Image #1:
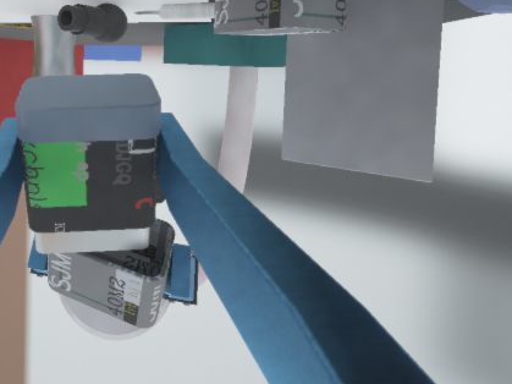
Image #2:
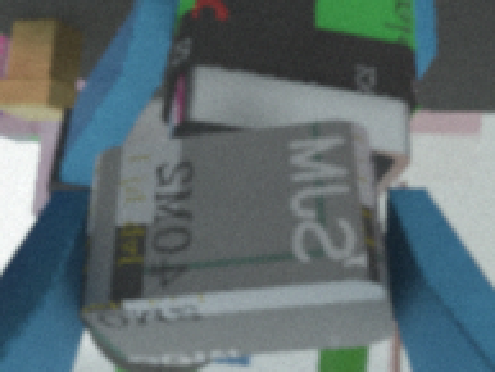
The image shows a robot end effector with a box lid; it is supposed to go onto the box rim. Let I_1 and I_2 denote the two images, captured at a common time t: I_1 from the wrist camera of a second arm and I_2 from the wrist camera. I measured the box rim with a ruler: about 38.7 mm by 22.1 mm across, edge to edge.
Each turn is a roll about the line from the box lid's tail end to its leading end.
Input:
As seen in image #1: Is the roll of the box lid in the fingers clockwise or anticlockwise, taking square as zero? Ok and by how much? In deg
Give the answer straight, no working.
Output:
12° clockwise
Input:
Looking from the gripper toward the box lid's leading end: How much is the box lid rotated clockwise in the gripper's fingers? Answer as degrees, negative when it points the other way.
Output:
-12
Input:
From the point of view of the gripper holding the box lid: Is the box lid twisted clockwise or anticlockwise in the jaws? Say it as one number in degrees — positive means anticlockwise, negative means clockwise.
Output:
12
